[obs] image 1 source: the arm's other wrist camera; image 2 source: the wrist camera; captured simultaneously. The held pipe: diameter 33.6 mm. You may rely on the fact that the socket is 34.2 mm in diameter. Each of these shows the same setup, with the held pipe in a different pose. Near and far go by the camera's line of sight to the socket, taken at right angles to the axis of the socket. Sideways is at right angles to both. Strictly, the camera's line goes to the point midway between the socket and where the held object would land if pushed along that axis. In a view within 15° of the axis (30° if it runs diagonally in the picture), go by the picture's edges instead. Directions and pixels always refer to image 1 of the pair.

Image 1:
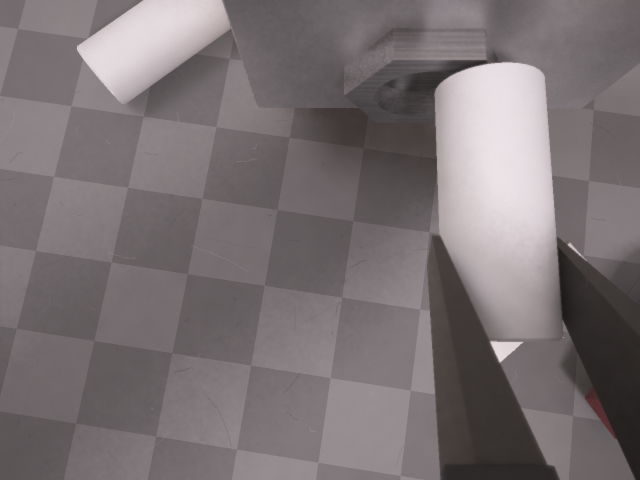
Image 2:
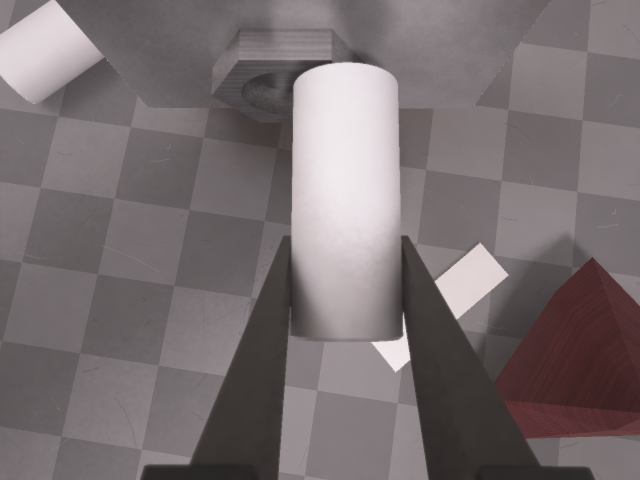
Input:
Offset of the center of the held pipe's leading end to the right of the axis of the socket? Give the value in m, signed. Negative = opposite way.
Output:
+0.0208
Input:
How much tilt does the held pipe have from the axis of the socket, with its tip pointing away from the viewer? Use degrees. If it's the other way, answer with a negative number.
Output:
0
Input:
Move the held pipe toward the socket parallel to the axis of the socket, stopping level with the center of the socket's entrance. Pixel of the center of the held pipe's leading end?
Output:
(487, 80)
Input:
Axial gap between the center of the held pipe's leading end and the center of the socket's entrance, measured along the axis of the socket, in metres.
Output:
0.0029 m

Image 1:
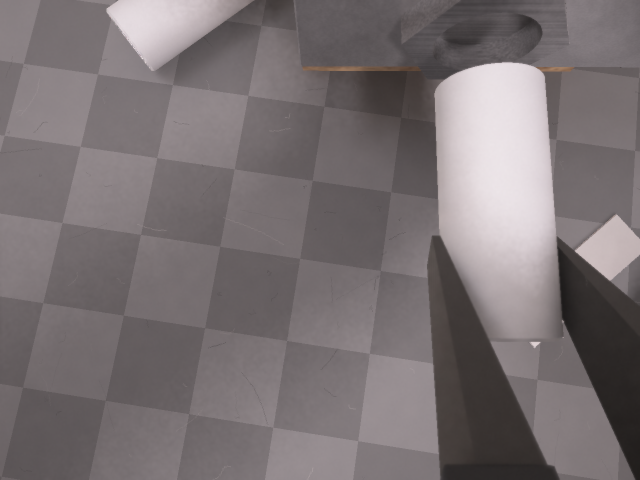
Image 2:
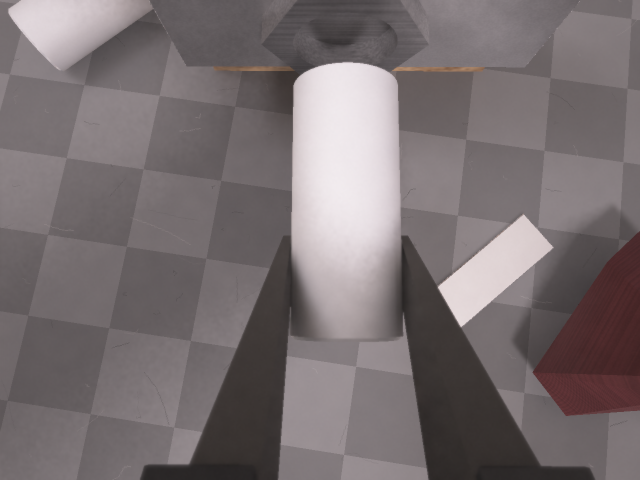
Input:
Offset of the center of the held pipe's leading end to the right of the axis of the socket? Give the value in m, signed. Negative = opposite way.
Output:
0.0000
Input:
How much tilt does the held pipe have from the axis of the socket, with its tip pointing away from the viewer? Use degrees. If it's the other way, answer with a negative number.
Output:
0
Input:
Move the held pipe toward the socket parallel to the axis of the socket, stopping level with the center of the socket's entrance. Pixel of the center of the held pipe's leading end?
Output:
(485, 44)
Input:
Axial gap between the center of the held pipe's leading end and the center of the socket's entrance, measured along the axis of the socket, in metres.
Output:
0.0156 m

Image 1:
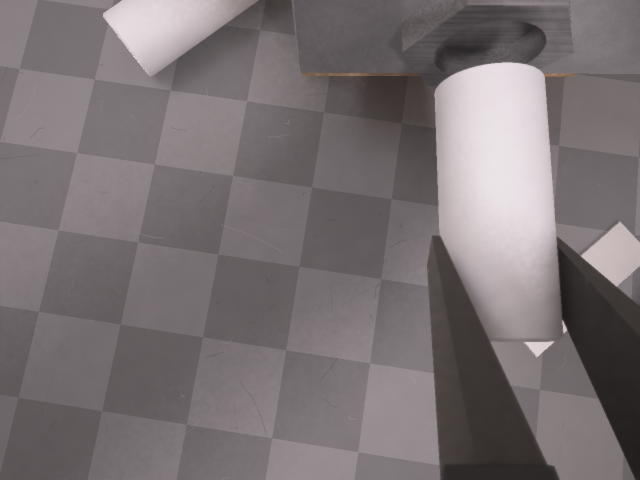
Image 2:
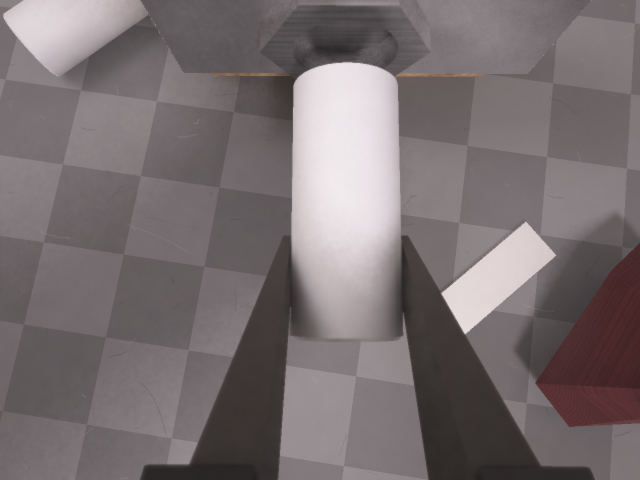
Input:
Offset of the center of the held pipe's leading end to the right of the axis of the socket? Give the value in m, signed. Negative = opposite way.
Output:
-0.0007
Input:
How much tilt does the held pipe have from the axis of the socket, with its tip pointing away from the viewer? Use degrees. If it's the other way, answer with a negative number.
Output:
0
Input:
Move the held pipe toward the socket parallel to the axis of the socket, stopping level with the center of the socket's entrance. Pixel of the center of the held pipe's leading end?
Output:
(486, 56)
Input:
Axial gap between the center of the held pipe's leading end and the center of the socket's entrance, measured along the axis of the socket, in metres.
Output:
0.0115 m

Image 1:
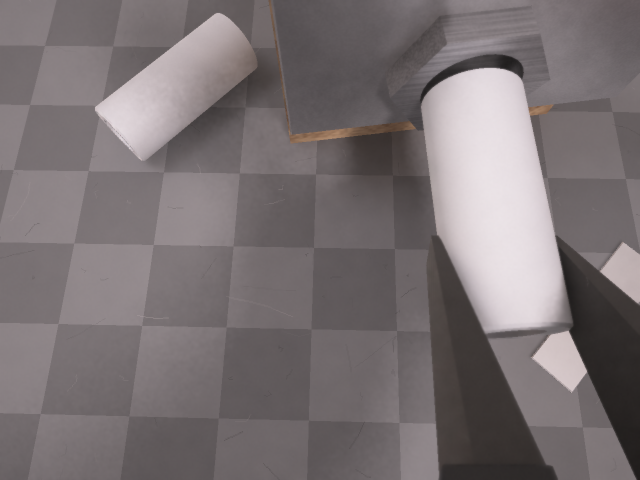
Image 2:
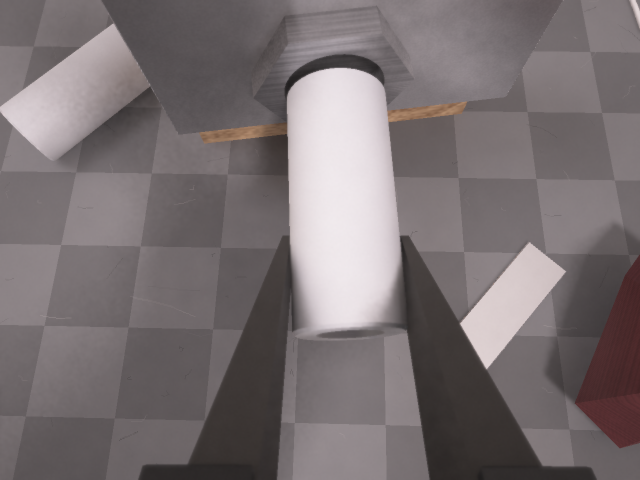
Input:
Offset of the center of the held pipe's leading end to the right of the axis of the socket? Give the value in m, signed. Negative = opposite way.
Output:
-0.0008
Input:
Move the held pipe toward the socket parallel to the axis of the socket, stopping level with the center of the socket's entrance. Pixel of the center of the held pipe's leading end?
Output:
(469, 93)
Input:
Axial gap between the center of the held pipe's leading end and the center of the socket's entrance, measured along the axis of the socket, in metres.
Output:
0.0027 m

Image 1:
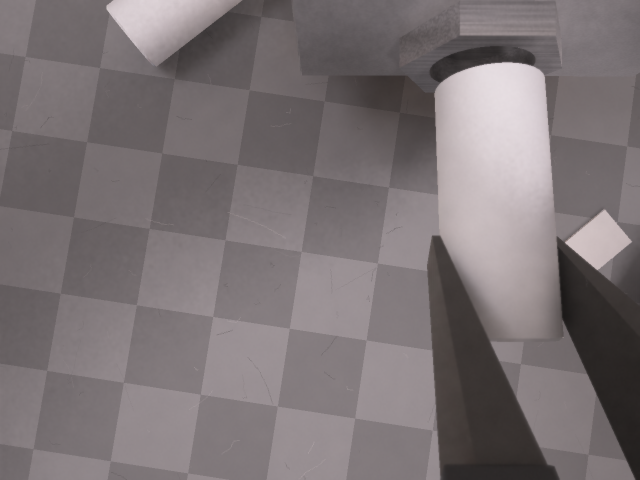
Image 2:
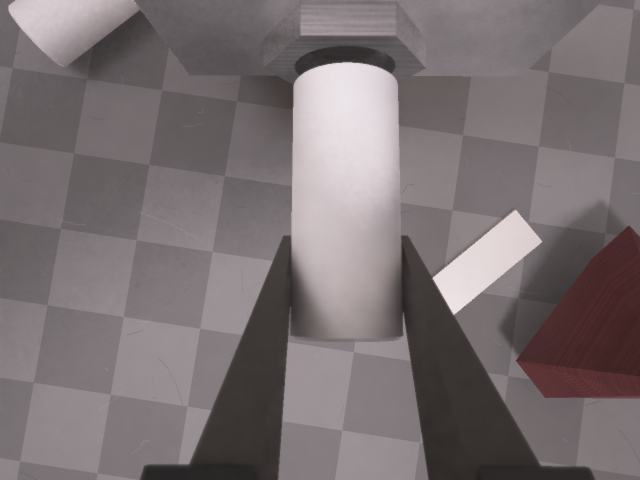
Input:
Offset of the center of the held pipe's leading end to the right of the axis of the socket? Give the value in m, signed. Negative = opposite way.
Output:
+0.0022
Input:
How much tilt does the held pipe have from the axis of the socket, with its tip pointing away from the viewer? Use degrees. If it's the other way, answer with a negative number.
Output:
+6
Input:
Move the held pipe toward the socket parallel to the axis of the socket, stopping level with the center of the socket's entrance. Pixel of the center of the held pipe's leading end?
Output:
(487, 59)
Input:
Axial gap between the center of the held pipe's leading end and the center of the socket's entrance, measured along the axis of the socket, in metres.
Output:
0.0097 m

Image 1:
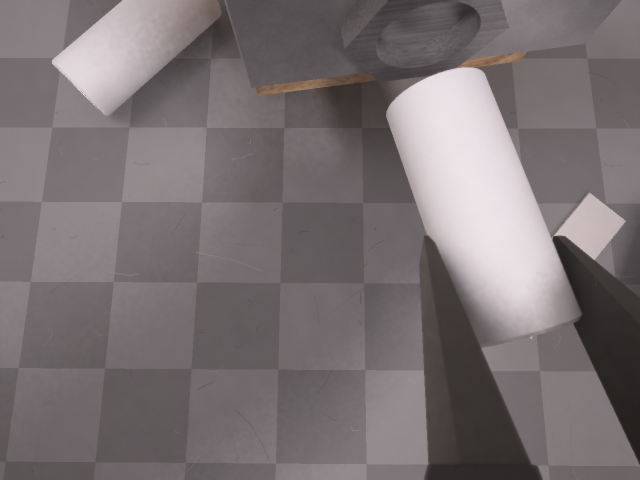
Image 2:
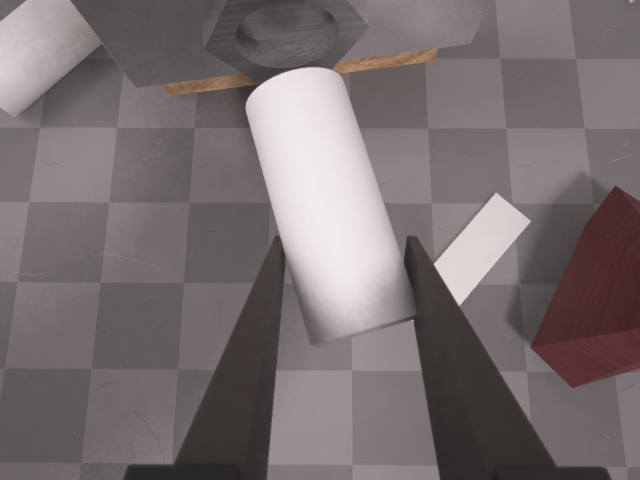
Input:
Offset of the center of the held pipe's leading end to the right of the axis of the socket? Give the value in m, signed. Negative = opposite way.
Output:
-0.0017
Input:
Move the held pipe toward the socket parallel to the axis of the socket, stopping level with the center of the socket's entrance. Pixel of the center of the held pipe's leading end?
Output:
(424, 47)
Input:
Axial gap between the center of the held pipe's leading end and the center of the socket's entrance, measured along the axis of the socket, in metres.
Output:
0.0193 m
